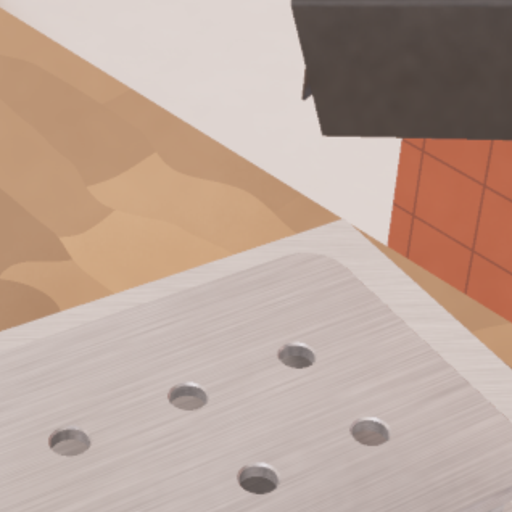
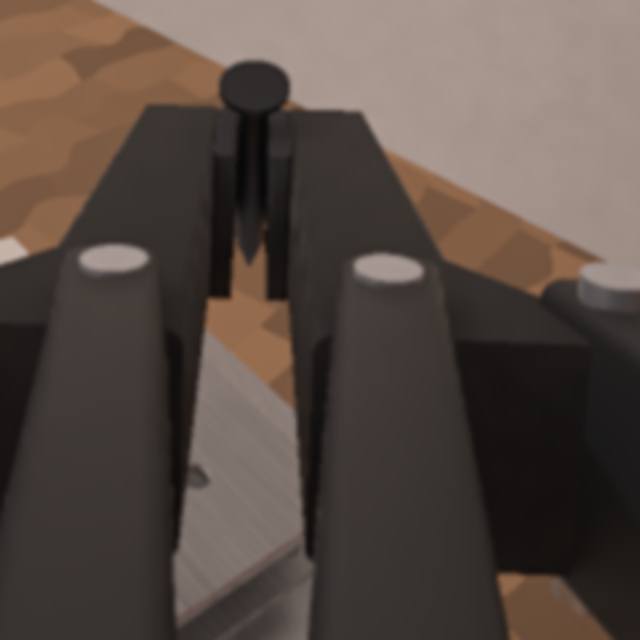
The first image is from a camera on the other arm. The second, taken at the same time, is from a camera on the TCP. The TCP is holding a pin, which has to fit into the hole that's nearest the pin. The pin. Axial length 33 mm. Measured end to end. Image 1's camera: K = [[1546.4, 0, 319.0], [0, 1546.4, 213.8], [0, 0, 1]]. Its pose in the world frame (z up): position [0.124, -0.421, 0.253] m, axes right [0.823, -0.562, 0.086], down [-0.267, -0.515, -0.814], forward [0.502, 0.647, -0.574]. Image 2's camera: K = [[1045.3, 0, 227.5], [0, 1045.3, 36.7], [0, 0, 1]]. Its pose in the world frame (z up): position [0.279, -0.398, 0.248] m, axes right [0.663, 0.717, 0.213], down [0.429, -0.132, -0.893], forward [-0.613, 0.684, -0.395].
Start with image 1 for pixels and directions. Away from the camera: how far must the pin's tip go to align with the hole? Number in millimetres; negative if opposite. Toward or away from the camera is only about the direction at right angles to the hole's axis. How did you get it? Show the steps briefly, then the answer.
Image 1: tip at (303, 98), hole at (297, 355)
Image 2: tip at (248, 264), hole at (194, 476)
Let g be the gap along the axis, d the offset away from image 1's camera, and s the offset to the right in image 1
s ≈ -2.1 mm
In image 1 it looks 27.3 mm out along the axis: 0.76 g + 0.65 d = 27.3
In image 2 it looks -0.5 mm across the axis (right is positive): 0.96 d + 0.28 s = -0.5
Solving: g = 35.8 mm, d = 0.1 mm
Final answer: -0.1
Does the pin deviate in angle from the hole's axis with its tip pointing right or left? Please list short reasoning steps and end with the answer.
Tip at (303, 98)
10 mm back along its center line: (337, 35)
If it were straight, that would be at (311, 16)
The difference has a component of 28.1 px right
At about 9.69 px/mm, that's 28.1 / 9.69 = 2.9 mm
Its rear end leans asin(2.9 / 10) = 17° that way, so its tip points left
Final answer: Left
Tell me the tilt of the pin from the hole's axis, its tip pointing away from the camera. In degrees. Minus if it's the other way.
14
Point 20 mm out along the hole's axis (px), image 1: (311, 220)
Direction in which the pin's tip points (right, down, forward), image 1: [-0.36, 0.60, 0.72]
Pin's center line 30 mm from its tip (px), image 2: (254, 104)
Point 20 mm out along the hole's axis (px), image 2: (224, 368)
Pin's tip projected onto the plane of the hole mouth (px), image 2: (194, 464)
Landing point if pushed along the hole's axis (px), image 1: (280, 352)
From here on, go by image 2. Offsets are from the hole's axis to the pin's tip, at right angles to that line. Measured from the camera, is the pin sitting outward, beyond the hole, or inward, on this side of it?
Outward
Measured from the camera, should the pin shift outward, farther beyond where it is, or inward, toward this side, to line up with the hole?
Inward
